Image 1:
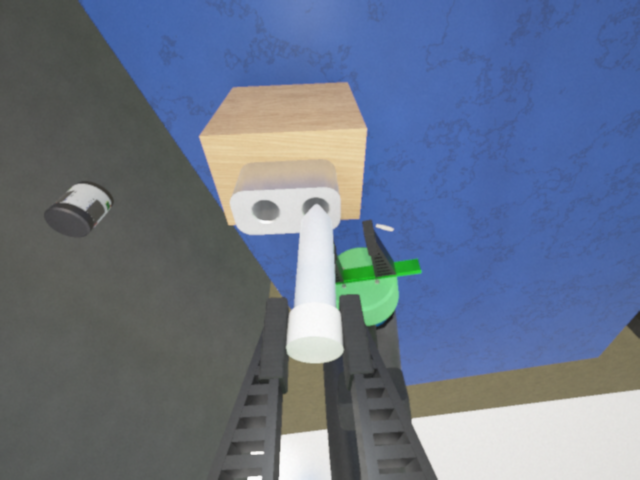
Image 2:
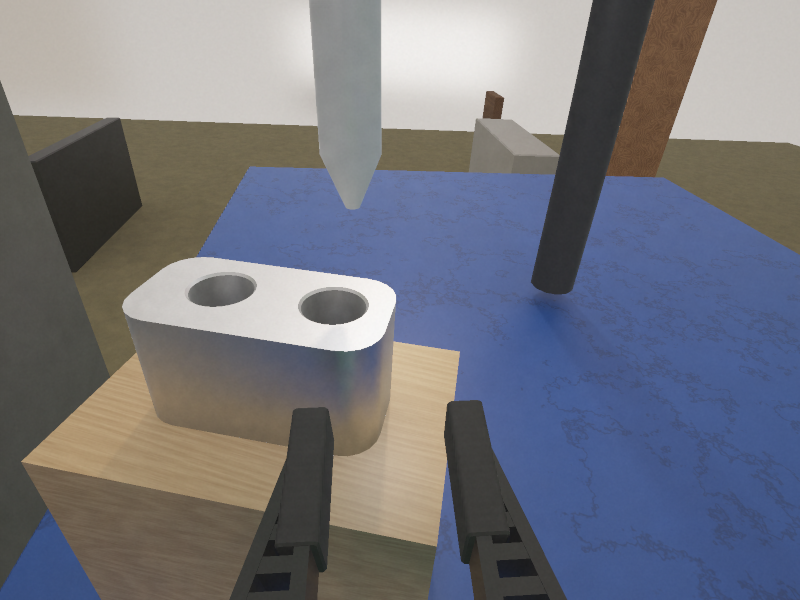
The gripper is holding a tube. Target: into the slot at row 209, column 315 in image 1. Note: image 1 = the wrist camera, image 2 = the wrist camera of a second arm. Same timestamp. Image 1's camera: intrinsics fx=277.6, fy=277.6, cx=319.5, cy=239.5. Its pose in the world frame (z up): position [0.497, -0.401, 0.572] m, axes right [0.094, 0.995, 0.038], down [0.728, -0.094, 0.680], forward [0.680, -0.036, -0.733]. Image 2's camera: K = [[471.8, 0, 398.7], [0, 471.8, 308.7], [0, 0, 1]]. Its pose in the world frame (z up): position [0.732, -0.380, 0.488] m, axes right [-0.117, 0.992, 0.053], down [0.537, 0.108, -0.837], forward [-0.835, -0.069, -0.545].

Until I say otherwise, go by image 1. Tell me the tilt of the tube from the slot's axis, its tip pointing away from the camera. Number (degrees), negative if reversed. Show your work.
If it were straight, the tube would be seen about 36° from end-on
It's seen about 36° from end-on
Its tail end leans 36 - 36 = 0°
So: 0

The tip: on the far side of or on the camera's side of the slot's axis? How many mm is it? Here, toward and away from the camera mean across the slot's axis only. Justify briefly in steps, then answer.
Image 1: tip at [316, 207], slot at [315, 209]
Image 2: tip at [352, 206], slot at [333, 304]
Let g be the gap along the axis, d the offset away from image 1's camera, and s the offset to the right in image 1
s ≈ 0.7 mm
In image 1 it looks -1.1 mm out along the axis: 0.6 g + 0.8 d = -1.1
In image 2 it looks 29.5 mm out along the axis: 0.84 g - 0.51 d - 0.17 s = 29.5
Solving: g = 23.7 mm, d = -19.1 mm
So: 19.1 mm to the camera's side

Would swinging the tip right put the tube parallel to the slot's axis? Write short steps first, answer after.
Tip at [316, 207]
50 mm back along its center line: [315, 269]
If it were straight, that would be at [319, 270]
The difference has a component of 4.0 px left
At about 2.12 px/mm, that's 4.0 / 2.12 = 1.9 mm
Its tail end leans asin(1.9 / 50) = 2° that way, so its tip points right
So: No

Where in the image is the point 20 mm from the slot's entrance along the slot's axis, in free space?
[316, 227]

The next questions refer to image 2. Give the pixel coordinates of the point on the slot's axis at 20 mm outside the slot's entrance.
[332, 243]

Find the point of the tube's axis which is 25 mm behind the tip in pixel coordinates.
[349, 119]

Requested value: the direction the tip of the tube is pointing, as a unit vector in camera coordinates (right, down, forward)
[-0.02, 0.85, 0.53]

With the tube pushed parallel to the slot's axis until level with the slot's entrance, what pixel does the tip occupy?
[352, 275]

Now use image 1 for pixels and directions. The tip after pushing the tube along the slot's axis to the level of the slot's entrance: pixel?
[315, 186]

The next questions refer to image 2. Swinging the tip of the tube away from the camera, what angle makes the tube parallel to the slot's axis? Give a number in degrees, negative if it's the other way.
1
